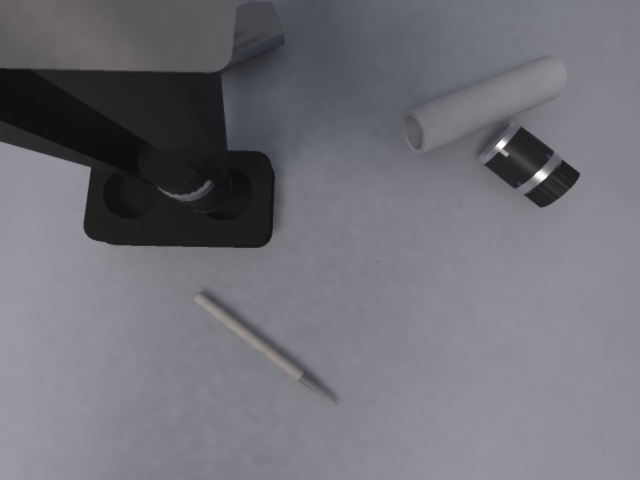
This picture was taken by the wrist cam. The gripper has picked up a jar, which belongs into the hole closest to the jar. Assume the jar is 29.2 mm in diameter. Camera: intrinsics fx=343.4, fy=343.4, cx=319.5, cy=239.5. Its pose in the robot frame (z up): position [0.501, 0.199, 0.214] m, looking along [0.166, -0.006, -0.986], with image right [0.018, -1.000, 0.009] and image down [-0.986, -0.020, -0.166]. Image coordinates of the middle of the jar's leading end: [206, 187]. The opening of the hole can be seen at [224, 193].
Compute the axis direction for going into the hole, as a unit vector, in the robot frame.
[0.00, 0.00, -1.00]

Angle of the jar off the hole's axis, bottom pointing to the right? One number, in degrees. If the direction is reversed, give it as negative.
-1

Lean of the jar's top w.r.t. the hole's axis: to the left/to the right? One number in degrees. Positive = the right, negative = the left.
+1

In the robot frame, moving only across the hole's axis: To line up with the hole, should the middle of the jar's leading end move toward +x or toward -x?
+x

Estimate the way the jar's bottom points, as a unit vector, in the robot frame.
[0.05, 0.02, -1.00]

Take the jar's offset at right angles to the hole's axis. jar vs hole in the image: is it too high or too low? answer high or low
low

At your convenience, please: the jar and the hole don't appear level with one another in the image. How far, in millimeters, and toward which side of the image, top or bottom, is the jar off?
Toward the bottom, 1.0 mm

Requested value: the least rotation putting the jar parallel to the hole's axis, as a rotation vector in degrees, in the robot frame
[-1, 3, 0]

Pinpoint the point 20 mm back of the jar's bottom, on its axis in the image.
[194, 176]

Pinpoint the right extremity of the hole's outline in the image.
[252, 193]

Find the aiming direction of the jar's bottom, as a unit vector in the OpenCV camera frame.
[-0.02, 0.12, 0.99]

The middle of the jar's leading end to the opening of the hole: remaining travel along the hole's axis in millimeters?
13.3 mm

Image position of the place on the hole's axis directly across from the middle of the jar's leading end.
[218, 186]

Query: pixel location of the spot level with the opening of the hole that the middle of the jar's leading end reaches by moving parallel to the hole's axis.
[213, 194]
